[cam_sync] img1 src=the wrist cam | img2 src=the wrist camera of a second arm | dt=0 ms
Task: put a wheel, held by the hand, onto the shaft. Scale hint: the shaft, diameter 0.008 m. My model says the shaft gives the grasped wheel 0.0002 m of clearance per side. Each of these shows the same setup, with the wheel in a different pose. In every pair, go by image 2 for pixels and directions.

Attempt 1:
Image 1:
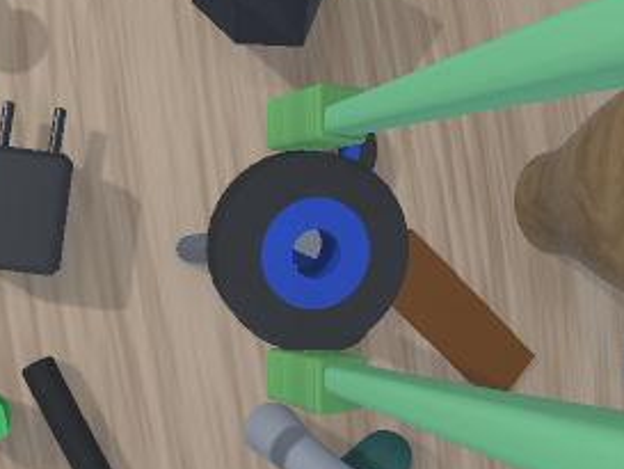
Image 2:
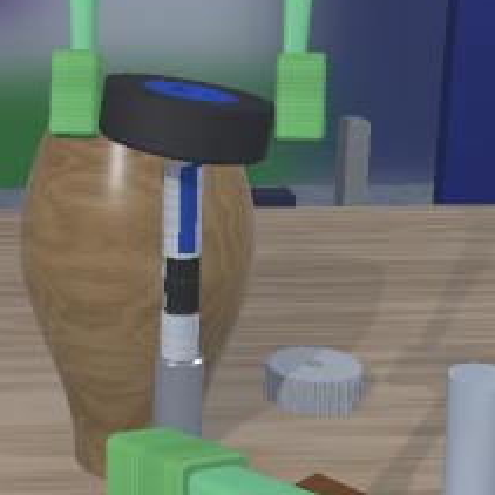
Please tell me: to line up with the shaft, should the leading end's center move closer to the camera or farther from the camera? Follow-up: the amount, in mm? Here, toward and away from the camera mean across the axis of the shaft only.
Farther, 2 mm
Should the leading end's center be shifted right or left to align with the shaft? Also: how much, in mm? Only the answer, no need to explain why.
0 mm
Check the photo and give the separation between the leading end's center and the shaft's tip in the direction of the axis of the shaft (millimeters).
5 mm

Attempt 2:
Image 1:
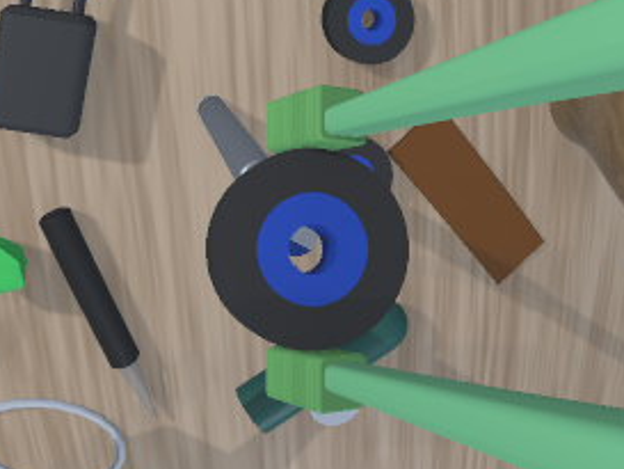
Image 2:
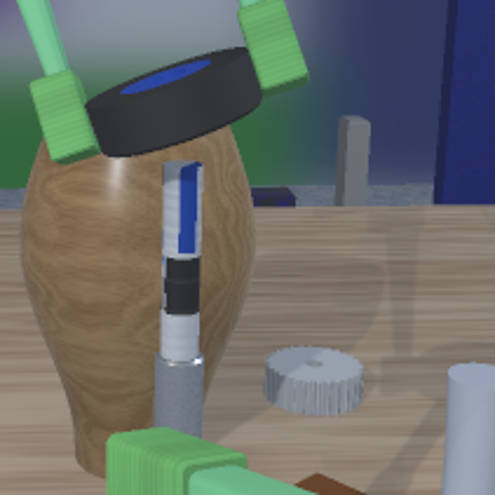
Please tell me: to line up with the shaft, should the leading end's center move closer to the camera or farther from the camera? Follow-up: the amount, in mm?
Farther, 1 mm
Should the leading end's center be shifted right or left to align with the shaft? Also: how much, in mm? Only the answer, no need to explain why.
0 mm
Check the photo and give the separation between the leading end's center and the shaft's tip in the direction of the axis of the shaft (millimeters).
8 mm

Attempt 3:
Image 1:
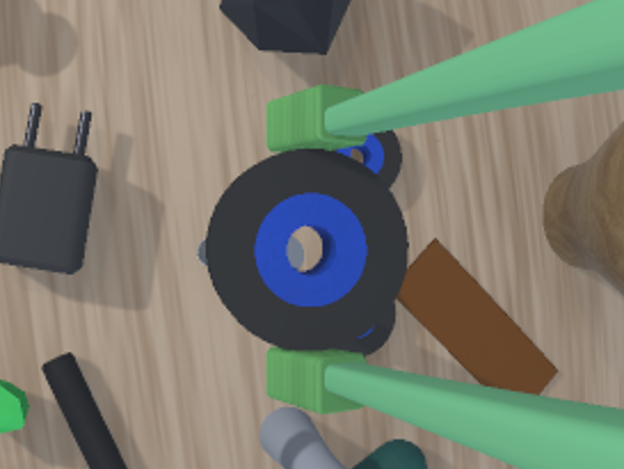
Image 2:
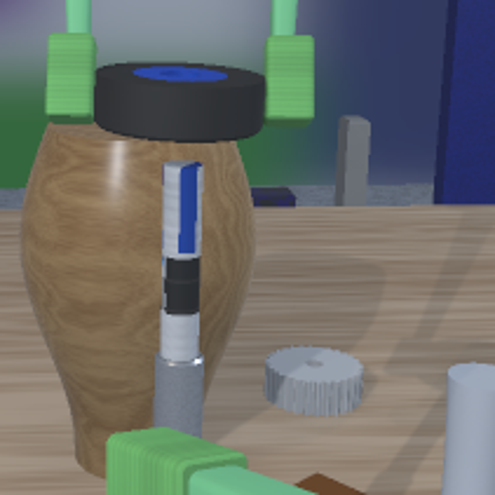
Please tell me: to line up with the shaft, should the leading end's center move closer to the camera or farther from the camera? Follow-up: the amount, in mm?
Closer, 2 mm
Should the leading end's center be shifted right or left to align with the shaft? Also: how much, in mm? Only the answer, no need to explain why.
Right, 1 mm
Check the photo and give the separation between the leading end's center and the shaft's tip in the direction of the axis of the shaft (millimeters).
8 mm

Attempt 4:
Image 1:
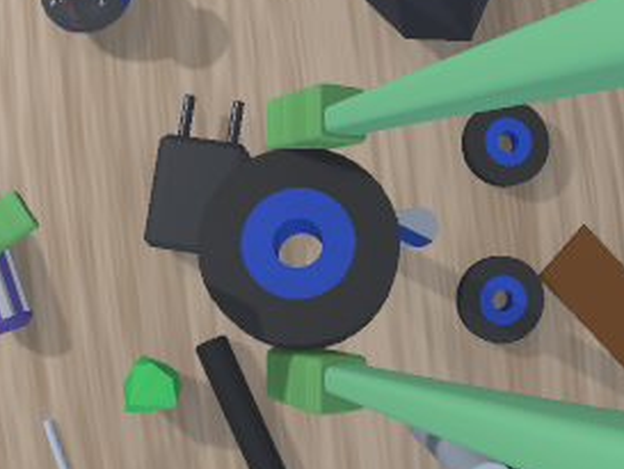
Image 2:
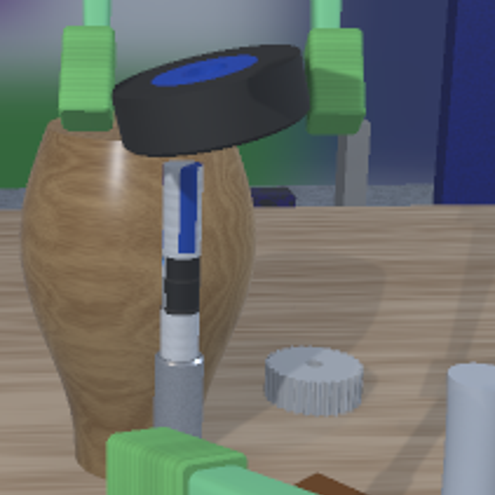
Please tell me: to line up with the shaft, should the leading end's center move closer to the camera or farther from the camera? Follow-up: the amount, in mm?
Farther, 23 mm
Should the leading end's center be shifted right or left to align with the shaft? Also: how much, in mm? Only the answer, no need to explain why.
Left, 6 mm
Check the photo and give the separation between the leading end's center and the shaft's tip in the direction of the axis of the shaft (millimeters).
12 mm

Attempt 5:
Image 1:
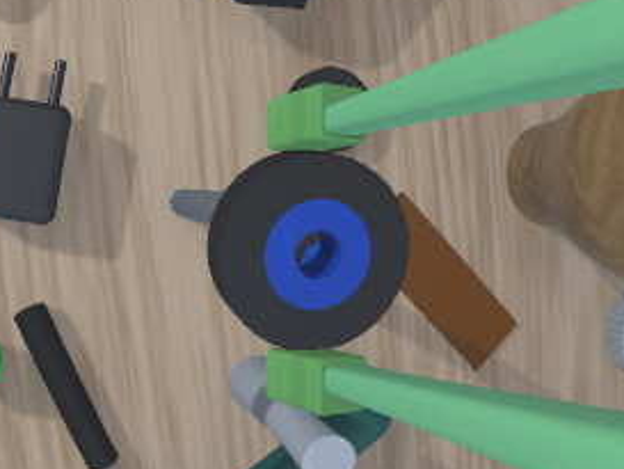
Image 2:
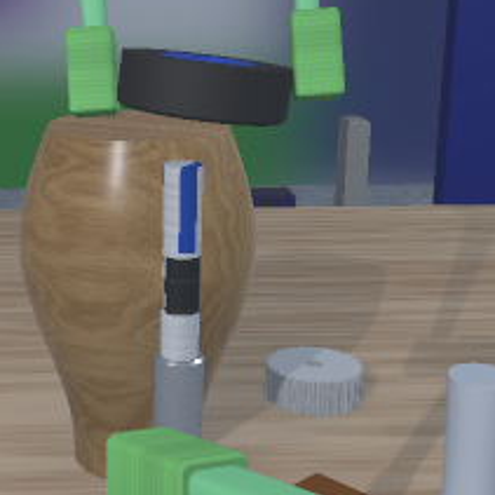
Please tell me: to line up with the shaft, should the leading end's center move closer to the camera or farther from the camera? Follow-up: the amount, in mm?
Farther, 1 mm
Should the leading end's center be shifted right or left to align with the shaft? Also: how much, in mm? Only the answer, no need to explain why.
Left, 3 mm
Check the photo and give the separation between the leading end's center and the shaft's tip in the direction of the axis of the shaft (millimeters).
11 mm

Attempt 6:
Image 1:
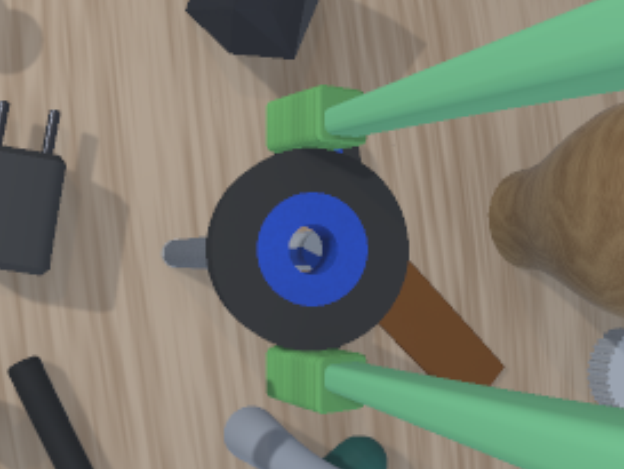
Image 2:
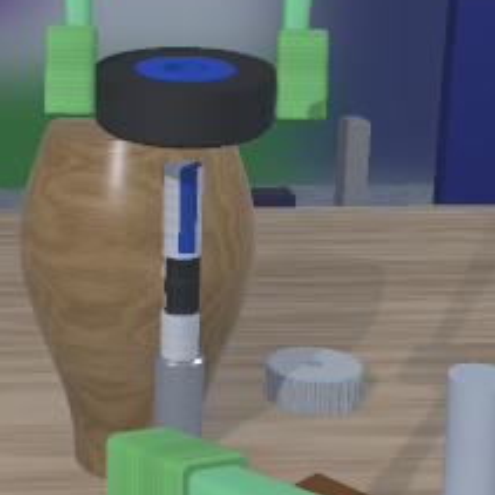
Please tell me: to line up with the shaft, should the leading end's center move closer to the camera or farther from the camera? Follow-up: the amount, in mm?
Farther, 8 mm
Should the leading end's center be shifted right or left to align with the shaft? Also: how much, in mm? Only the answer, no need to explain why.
0 mm
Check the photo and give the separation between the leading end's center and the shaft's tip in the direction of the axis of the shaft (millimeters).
10 mm
